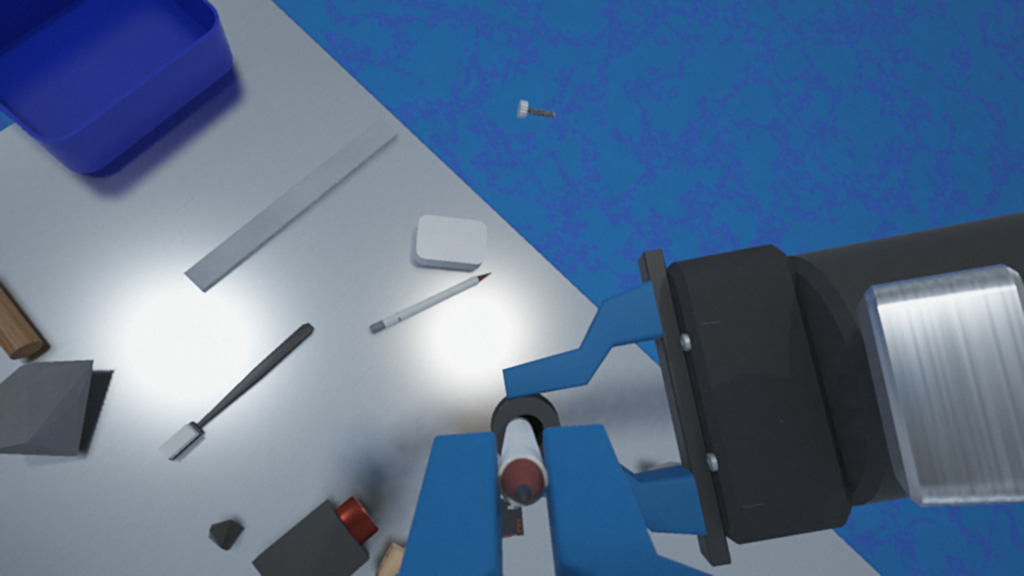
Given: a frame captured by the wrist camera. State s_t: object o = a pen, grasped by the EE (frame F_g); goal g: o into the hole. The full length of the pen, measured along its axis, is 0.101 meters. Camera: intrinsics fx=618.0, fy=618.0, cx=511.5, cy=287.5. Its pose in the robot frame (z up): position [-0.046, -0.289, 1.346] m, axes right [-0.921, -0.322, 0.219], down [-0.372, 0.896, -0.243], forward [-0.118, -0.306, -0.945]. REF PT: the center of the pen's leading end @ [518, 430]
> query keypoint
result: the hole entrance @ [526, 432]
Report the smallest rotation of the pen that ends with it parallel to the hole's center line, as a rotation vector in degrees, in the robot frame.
[0, 0, 0]
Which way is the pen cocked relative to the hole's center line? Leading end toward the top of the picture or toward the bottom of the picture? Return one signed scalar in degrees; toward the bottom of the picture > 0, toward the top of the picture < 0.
0
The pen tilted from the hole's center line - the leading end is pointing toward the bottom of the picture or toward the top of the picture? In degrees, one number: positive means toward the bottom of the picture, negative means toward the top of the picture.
0
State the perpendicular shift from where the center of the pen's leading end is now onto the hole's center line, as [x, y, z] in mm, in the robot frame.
[-2.4, 0.2, 0.4]
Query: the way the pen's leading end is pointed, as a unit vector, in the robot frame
[-0.18, -0.17, -0.97]
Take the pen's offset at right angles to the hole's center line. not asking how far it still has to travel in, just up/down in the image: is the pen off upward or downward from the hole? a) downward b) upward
b
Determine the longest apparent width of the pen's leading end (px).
18 px
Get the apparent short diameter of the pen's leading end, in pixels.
18 px
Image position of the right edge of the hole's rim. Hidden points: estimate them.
[544, 432]
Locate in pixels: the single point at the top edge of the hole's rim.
[526, 414]
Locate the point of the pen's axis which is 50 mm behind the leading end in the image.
[520, 449]
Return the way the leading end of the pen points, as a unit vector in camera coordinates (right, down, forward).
[0.01, 0.15, 0.99]
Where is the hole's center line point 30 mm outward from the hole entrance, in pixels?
[528, 443]
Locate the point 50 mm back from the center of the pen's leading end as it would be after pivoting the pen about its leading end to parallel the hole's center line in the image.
[520, 450]
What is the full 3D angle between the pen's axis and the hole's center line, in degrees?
0°
